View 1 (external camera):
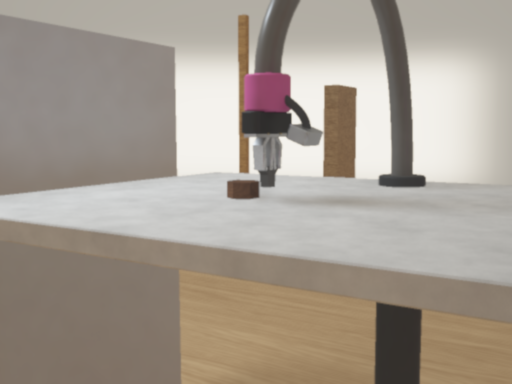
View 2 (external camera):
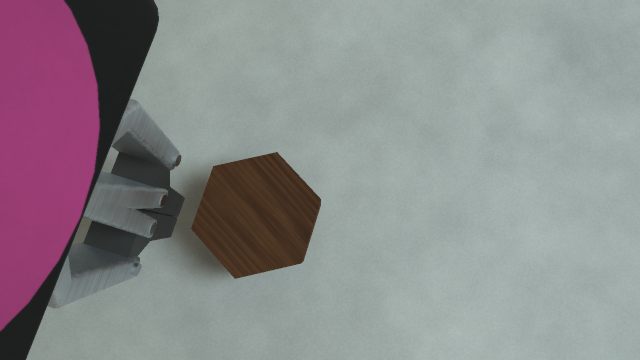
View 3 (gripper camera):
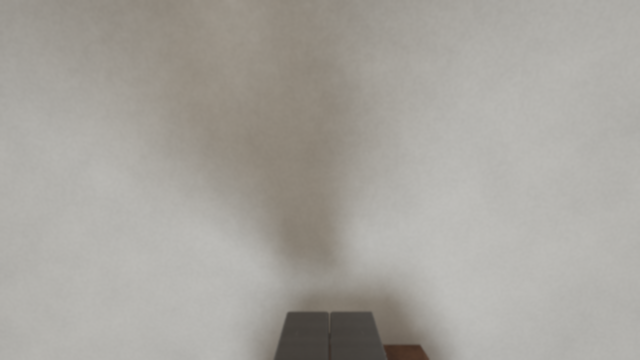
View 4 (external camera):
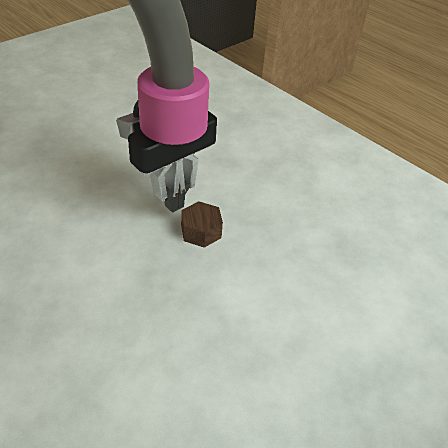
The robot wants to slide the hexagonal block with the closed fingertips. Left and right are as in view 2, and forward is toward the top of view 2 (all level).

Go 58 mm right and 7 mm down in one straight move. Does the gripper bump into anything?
Yes.
